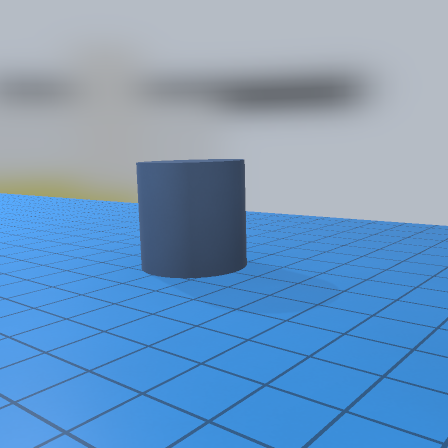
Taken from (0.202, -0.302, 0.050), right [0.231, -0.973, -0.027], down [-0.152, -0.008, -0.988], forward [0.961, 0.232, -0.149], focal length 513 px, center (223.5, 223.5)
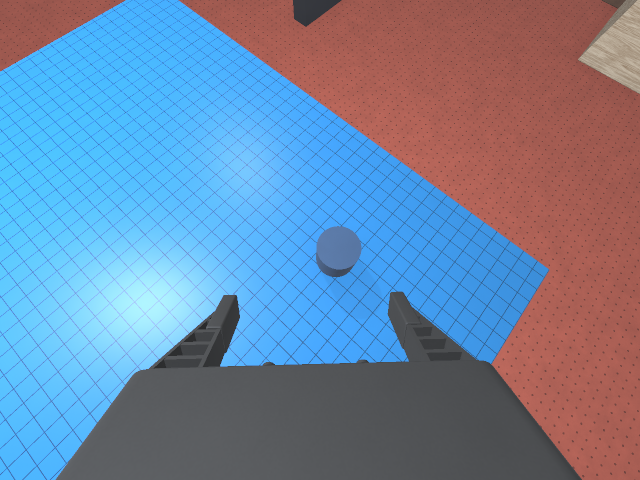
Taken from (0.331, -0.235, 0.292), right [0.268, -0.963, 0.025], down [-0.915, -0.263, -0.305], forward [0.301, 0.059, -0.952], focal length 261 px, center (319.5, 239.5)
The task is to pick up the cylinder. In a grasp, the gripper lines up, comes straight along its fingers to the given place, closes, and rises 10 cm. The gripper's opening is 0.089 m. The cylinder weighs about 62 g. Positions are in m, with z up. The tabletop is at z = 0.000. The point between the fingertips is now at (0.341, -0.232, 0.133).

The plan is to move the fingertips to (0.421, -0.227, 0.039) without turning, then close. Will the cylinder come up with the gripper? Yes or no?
Yes

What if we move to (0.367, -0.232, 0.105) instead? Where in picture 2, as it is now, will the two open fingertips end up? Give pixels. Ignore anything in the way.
(262, 273) and (384, 271)

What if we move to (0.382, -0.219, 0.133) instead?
(242, 236) and (380, 235)

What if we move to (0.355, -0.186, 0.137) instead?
(172, 262) and (320, 260)
